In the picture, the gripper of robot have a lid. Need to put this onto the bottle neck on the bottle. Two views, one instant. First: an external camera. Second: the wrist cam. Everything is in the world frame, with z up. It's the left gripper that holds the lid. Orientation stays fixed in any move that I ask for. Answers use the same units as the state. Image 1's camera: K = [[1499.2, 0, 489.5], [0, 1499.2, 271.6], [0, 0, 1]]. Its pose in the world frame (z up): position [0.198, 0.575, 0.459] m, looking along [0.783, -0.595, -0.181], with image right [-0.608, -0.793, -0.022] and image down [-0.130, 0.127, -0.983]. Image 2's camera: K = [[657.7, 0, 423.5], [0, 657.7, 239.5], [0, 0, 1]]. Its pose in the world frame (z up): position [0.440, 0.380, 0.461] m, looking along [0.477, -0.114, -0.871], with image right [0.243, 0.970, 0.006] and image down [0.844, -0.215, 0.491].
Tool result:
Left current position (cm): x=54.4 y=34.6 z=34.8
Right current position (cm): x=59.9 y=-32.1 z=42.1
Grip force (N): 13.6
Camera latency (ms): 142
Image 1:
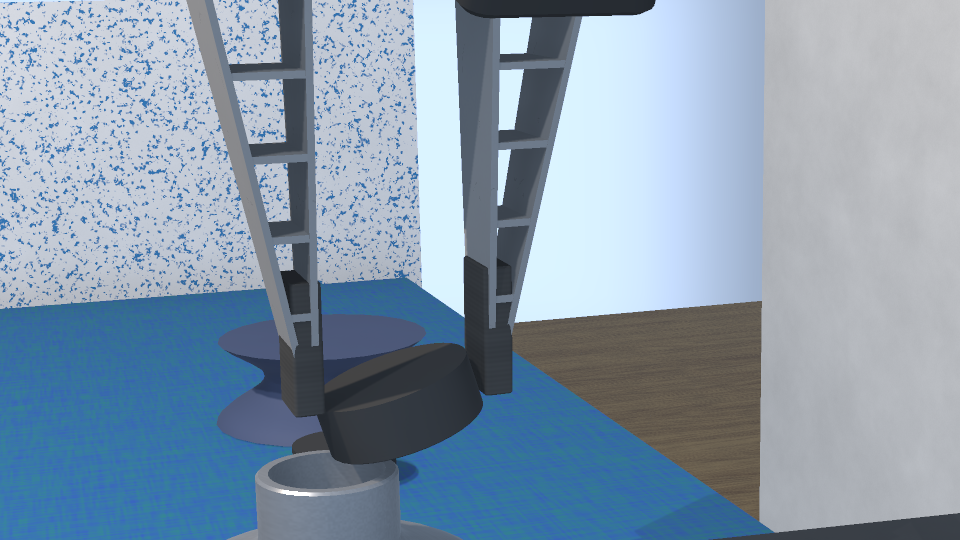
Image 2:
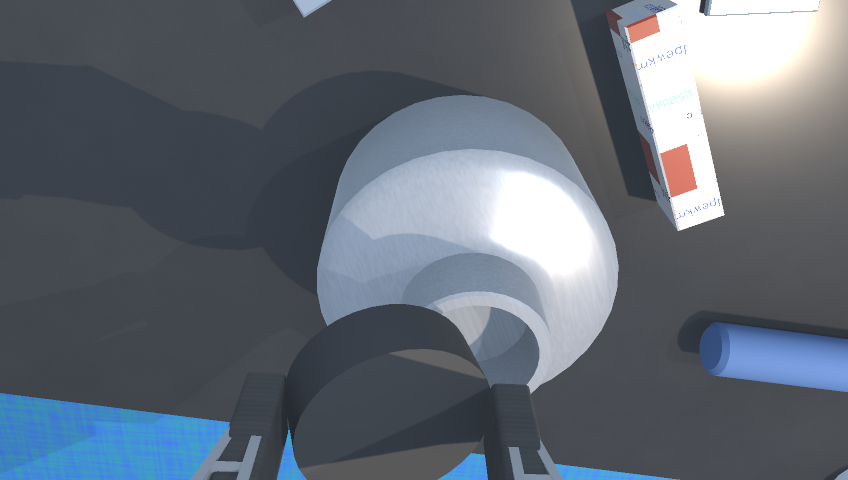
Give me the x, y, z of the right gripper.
x=59.9 y=-32.1 z=42.1
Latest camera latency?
142 ms
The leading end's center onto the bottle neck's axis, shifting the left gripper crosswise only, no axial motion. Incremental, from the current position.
x=0.7 y=2.3 z=0.0
